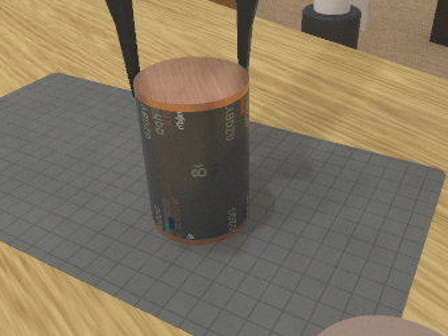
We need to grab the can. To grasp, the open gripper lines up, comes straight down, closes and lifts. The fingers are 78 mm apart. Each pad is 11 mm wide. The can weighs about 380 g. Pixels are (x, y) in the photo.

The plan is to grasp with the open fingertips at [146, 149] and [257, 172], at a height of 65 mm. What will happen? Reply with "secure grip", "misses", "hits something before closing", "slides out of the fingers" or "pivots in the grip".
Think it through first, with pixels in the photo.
Way in: a finger hits the can at [134, 88].
Answer: hits something before closing
